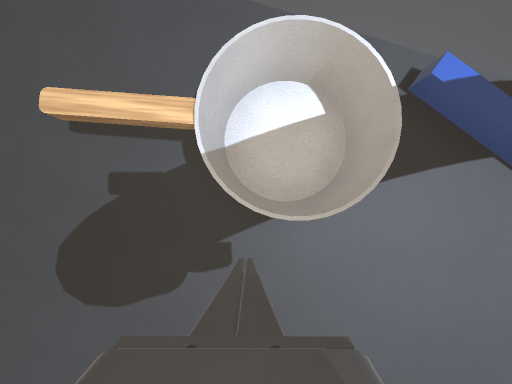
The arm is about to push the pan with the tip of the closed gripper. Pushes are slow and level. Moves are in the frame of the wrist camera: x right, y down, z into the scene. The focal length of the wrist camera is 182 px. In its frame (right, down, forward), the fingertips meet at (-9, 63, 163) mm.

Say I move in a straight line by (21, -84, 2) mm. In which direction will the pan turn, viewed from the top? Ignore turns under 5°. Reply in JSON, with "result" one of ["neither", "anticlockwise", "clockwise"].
{"result": "neither"}

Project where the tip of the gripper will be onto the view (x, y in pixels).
(268, 169)

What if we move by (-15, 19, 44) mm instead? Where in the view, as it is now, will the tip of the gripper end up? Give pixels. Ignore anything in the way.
(234, 264)
